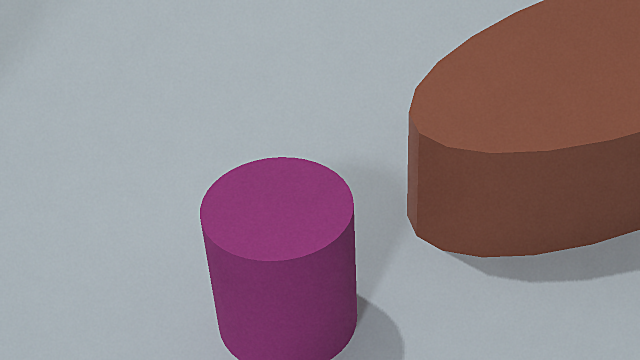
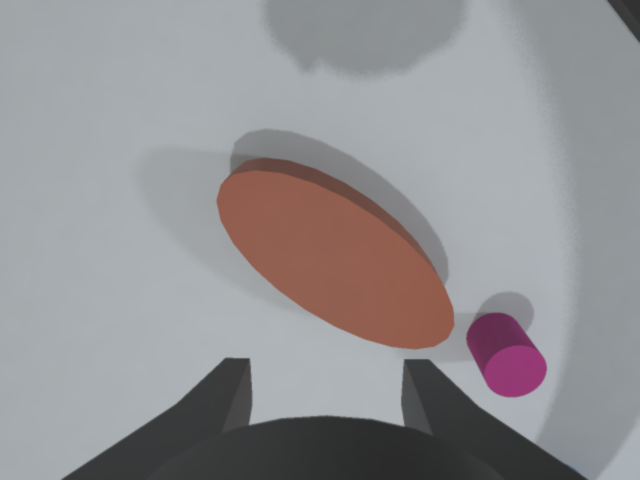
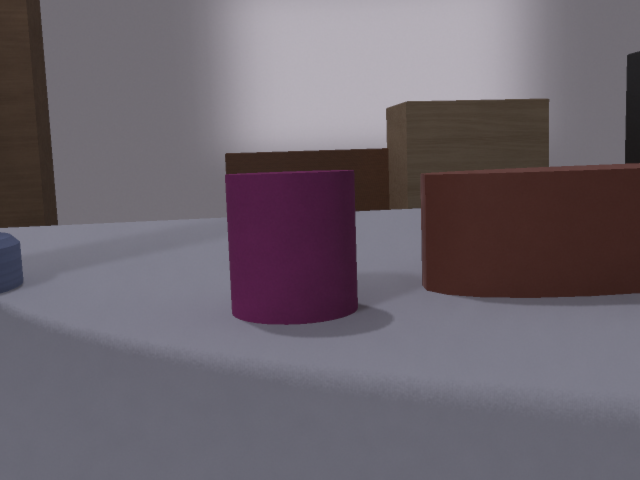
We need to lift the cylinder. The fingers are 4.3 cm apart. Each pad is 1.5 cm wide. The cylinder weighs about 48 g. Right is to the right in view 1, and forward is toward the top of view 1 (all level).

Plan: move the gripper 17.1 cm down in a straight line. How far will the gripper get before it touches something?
About 15.1 cm
